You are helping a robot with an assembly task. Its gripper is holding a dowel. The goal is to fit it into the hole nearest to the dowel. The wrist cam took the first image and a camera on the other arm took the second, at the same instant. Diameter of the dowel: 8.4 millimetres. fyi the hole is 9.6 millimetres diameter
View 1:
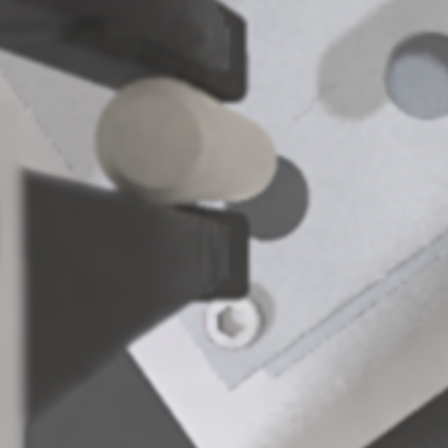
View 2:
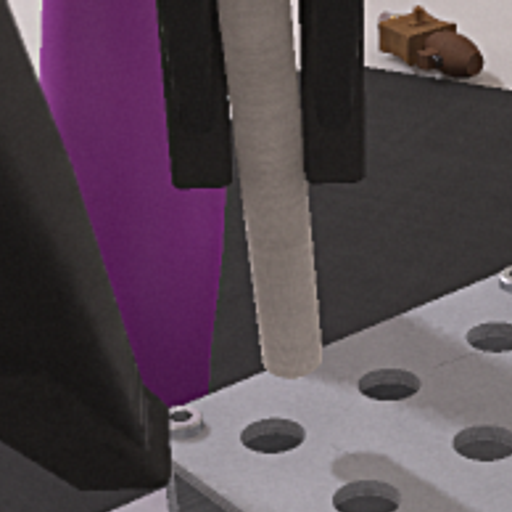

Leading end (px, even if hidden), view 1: (235, 158)
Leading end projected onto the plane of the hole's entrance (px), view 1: (263, 164)
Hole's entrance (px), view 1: (266, 197)

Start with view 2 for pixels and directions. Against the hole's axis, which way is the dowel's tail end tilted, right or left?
Left

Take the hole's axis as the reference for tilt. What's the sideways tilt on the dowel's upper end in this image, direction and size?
Left, 2°

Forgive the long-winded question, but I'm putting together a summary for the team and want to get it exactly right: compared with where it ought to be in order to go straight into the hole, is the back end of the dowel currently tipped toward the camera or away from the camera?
Toward
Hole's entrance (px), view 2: (272, 435)
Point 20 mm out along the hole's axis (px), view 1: (213, 190)
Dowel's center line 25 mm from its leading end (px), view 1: (211, 153)
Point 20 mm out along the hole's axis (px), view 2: (264, 307)
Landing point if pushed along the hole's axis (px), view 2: (297, 433)

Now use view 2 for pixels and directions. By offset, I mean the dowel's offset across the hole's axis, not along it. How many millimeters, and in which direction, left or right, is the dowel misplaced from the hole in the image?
3.5 mm, right

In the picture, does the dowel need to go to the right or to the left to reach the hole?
It needs to go to the left.
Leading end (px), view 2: (293, 364)
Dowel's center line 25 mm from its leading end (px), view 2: (276, 209)
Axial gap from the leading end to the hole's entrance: 11.0 mm

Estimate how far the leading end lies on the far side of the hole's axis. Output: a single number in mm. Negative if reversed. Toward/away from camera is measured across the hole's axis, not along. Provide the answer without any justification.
0.2
